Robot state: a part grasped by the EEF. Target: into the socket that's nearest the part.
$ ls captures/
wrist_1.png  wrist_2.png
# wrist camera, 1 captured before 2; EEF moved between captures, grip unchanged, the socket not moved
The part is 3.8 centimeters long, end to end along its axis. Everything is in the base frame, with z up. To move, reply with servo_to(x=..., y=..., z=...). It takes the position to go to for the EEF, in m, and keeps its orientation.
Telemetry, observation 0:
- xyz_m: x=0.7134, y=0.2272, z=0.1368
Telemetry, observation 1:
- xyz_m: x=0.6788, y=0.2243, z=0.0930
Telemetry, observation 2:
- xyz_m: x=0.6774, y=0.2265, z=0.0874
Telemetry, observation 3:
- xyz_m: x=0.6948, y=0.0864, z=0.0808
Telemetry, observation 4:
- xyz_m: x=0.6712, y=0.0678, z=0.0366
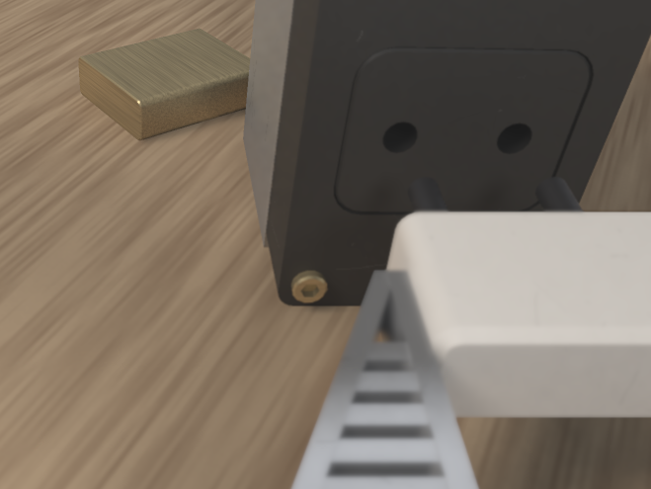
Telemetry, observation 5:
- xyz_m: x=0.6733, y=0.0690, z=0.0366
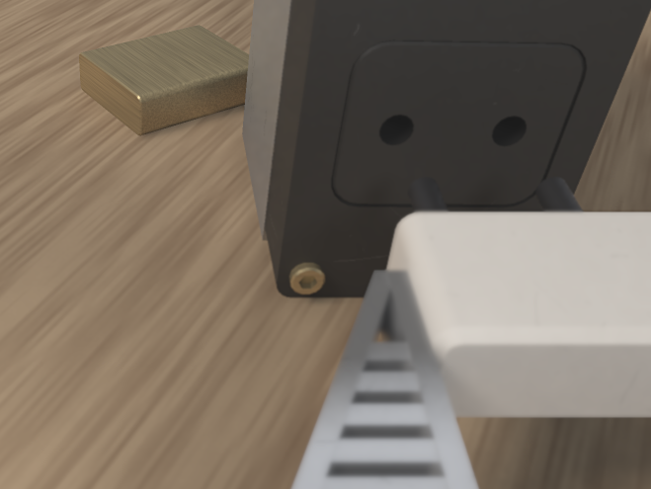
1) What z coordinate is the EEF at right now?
0.0366
